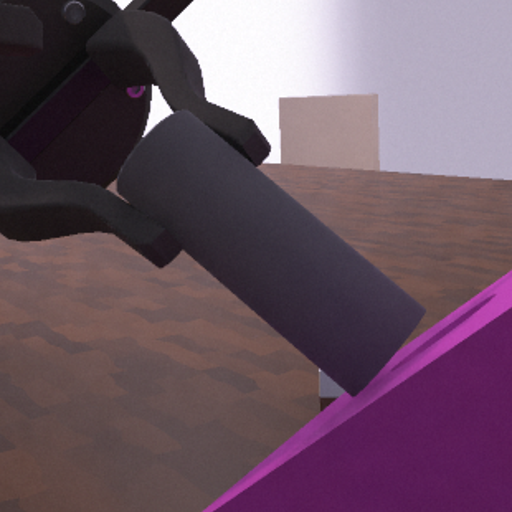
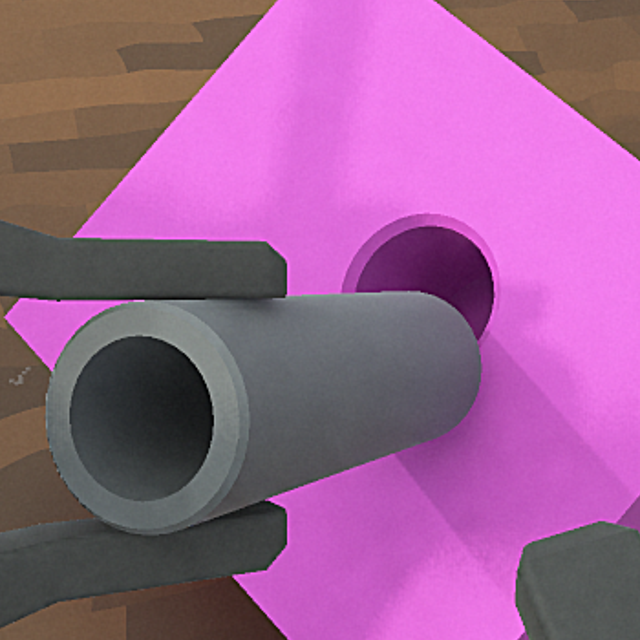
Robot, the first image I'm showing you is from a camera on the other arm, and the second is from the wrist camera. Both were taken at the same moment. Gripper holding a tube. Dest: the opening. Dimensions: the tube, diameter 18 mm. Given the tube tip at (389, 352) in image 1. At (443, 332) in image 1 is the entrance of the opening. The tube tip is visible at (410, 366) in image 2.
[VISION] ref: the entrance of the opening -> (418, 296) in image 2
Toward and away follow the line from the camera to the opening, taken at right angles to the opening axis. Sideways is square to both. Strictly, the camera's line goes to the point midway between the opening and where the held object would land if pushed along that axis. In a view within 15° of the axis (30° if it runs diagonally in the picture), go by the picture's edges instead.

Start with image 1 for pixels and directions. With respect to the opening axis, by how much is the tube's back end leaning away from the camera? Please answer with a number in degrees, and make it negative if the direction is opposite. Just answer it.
-3.5
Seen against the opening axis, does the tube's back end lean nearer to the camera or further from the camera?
nearer
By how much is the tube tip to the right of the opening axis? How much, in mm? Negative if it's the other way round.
-8.7
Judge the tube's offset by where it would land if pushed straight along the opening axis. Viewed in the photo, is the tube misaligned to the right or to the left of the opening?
Left
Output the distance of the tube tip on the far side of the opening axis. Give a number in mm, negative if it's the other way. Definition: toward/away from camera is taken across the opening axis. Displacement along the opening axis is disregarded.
-3.0
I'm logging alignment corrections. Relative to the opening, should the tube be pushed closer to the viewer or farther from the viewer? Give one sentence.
It should be pushed farther from the viewer.
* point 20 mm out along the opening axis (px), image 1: (367, 233)
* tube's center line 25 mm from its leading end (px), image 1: (268, 250)
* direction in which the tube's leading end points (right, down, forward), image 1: [0.76, 0.64, -0.14]
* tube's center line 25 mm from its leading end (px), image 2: (306, 386)
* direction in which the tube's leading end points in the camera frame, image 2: [0.24, 0.00, 0.97]
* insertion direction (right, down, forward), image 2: [0.25, 0.23, 0.94]
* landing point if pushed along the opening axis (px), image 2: (418, 370)
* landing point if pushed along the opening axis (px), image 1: (399, 366)
